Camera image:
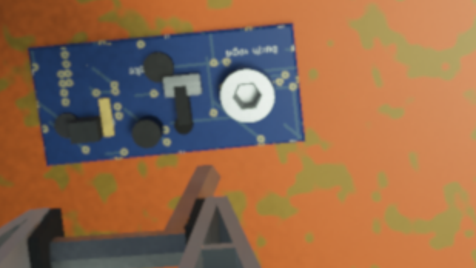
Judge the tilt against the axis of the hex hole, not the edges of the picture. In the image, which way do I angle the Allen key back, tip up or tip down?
Tip up
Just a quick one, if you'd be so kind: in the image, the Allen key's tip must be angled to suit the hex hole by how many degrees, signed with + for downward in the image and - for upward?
-2.7°
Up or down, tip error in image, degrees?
Down 2.7°
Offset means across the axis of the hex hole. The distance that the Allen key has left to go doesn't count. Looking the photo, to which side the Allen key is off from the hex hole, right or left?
Left
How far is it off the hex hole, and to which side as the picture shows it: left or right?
3.0 mm to the left
